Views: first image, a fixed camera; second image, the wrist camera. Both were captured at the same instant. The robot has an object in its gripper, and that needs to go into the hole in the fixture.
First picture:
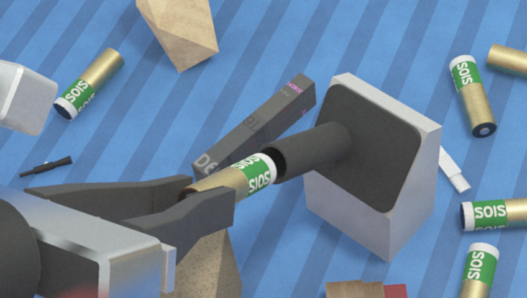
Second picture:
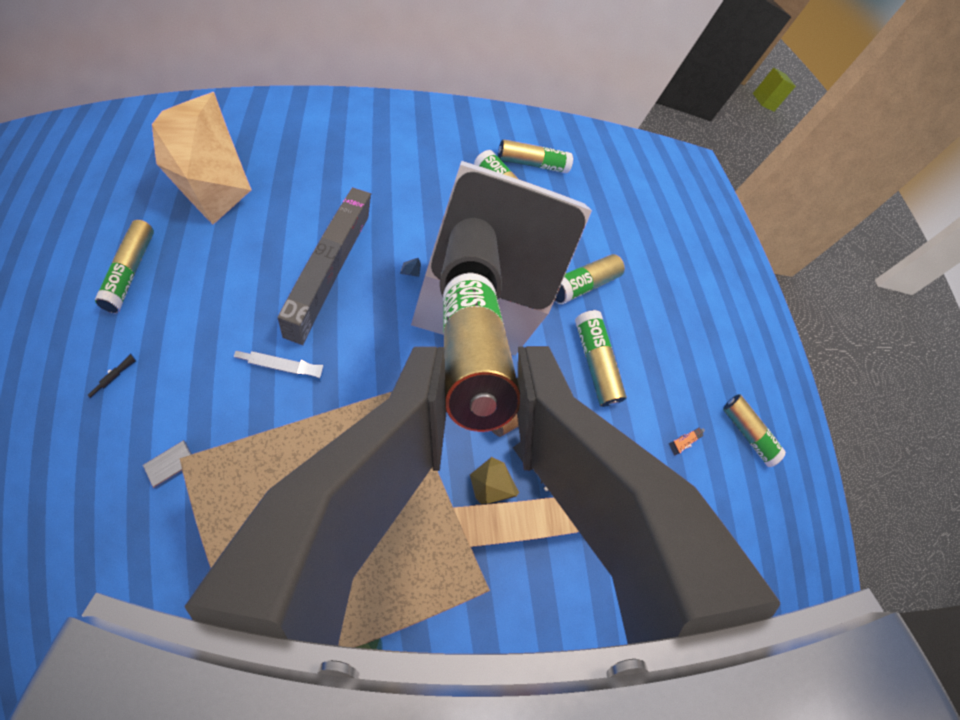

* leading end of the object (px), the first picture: [262, 169]
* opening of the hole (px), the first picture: [272, 164]
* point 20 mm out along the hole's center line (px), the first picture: [252, 171]
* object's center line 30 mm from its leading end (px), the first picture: [234, 184]
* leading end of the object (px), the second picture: [469, 297]
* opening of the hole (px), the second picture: [470, 285]
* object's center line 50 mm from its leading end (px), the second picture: [478, 364]
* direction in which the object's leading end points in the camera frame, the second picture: [-0.07, -0.53, 0.85]
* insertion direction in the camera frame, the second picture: [0.00, -0.49, 0.87]
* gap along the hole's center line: 10 mm
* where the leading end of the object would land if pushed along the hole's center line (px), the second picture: [470, 288]
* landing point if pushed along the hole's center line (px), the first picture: [271, 166]

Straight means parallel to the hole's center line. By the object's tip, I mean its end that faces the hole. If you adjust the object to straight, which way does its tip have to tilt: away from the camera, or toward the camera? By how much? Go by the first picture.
Toward the camera, 2.6 degrees

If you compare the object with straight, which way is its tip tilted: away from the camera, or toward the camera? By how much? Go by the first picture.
Away from the camera, 2.6 degrees

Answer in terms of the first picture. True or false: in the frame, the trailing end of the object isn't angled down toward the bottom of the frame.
False

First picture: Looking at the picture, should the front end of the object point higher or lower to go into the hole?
lower

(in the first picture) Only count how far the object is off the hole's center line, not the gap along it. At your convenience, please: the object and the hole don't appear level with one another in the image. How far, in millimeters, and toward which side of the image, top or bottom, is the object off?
Toward the bottom, 1 mm

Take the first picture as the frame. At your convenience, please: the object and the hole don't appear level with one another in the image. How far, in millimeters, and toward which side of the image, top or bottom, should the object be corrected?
Toward the top, 1 mm

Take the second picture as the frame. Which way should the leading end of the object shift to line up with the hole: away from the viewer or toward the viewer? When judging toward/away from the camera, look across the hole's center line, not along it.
toward
